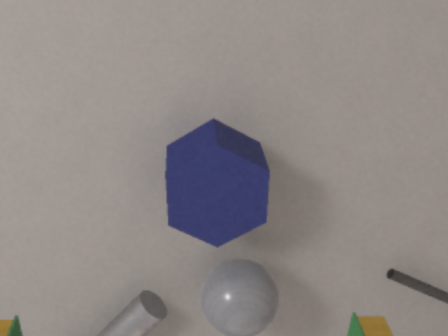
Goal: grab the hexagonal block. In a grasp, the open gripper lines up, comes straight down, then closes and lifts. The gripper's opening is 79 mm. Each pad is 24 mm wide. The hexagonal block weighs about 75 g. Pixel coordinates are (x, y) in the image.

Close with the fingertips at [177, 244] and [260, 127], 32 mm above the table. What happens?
It's held firmly, and lifts cleanly.
